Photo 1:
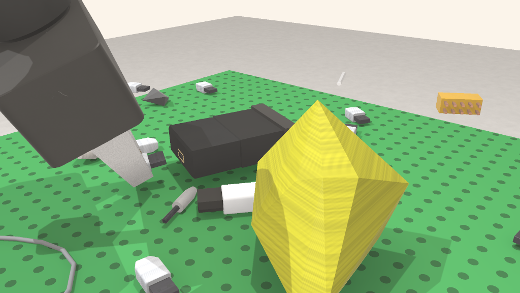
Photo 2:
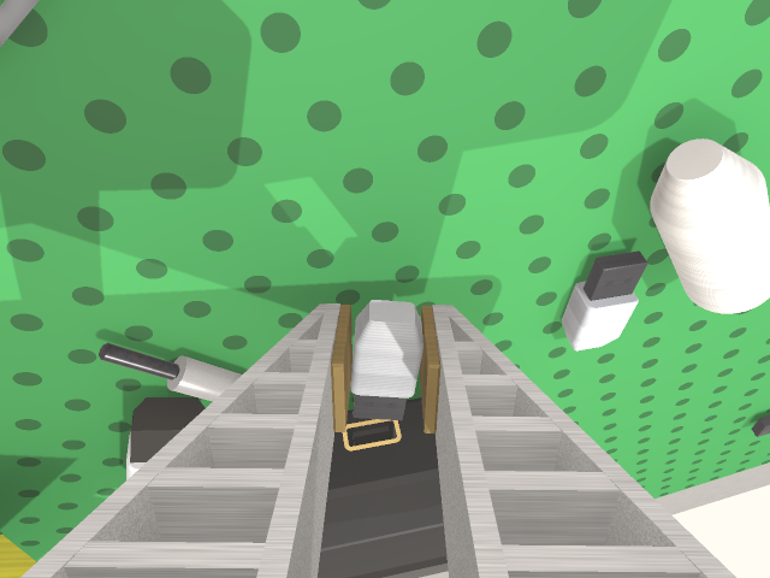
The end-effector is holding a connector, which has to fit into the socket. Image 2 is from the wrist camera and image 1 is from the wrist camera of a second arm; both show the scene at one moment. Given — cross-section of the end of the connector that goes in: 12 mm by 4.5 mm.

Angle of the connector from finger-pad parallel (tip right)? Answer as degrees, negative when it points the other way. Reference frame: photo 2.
-5
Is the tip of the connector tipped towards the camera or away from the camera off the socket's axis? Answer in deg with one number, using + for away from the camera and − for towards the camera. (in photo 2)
-8
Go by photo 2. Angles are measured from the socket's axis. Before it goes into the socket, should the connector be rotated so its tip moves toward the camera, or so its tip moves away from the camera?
It should be rotated so its tip moves away from the camera.
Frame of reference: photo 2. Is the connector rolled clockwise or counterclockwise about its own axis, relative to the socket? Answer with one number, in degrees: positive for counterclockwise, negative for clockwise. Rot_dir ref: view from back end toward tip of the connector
-12
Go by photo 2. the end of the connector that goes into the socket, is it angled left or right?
left
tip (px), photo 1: (164, 157)
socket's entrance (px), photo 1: (180, 155)
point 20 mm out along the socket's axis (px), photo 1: (155, 161)
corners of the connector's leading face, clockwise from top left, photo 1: (162, 150), (165, 159), (166, 164), (163, 155)
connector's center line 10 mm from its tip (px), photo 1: (151, 161)
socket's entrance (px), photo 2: (371, 433)
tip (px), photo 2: (377, 412)
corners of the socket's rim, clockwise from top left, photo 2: (346, 428), (393, 420), (397, 438), (349, 447)
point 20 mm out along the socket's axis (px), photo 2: (370, 394)
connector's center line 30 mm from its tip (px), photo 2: (390, 324)
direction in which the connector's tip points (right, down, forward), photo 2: [-0.10, 0.76, 0.64]
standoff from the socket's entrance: 12.4 mm
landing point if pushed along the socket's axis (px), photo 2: (378, 434)
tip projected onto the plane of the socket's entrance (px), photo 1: (180, 153)
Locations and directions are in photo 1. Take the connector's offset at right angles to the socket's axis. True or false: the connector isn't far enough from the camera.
False
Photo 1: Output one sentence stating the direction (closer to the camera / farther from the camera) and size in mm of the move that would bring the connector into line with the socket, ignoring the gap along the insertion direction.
Move it 1.1 mm closer to the camera.
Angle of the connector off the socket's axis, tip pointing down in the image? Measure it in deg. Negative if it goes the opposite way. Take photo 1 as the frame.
-3
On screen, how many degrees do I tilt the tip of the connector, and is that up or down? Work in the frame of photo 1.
3°, down
